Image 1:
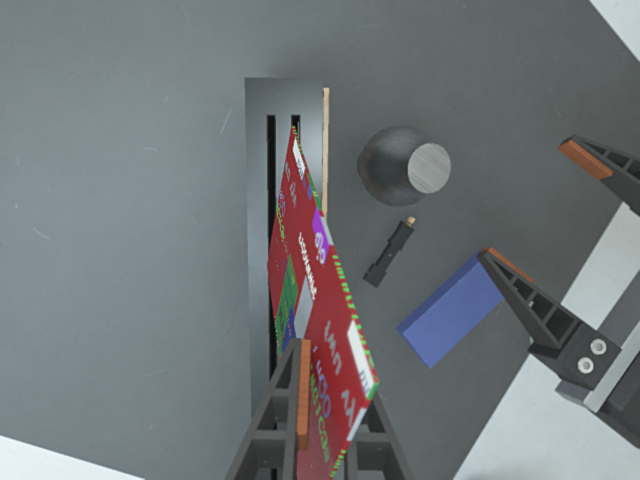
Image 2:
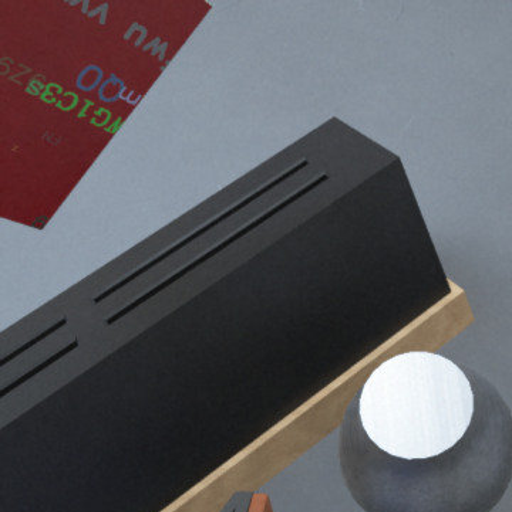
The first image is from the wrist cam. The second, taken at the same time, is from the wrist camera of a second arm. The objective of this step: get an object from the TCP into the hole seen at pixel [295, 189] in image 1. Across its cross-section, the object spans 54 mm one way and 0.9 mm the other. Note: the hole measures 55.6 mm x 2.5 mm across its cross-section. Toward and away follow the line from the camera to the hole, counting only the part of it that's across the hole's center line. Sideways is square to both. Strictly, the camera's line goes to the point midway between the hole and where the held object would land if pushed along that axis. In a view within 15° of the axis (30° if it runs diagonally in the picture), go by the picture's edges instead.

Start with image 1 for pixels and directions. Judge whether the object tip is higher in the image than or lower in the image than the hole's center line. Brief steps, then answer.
Tip at (278, 203), hole at (295, 189)
Gap along the axis ≈ 30.6 mm
Pushed straight in, it lands at (286, 194)
Its miss has a component of 4.6 px toward the bottom of the picture
Scale that way ≈ 2.56 px/mm
Offset = 4.6 / 2.56 = 1.8 mm
Answer: lower

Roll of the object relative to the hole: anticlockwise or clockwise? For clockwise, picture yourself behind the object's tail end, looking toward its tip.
clockwise

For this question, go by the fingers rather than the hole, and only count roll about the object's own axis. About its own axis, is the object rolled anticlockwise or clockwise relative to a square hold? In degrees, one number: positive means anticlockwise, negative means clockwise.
-12

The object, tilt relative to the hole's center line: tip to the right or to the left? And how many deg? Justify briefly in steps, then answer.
Tip at (278, 203)
50 mm back along its center line: (303, 319)
If it were straight, that would be at (255, 229)
The difference has a component of 43.2 px to the right
At about 4.39 px/mm, that's 43.2 / 4.39 = 9.8 mm
Its tail end leans asin(9.8 / 50) = 11° that way, so its tip points to the left
Answer: 11° left

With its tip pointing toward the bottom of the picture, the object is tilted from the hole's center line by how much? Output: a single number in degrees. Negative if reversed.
-28

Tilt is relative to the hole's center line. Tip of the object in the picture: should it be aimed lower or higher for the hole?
lower
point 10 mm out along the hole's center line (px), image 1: (293, 191)
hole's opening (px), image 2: (220, 244)
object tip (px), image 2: (123, 122)
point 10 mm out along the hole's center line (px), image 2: (196, 209)
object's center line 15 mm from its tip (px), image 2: (46, 83)
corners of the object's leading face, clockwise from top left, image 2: (206, 10), (208, 13), (46, 225), (45, 222)
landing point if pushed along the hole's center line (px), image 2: (207, 243)

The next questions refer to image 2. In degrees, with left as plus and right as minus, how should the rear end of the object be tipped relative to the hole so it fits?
-26°

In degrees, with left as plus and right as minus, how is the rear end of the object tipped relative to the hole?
+26°
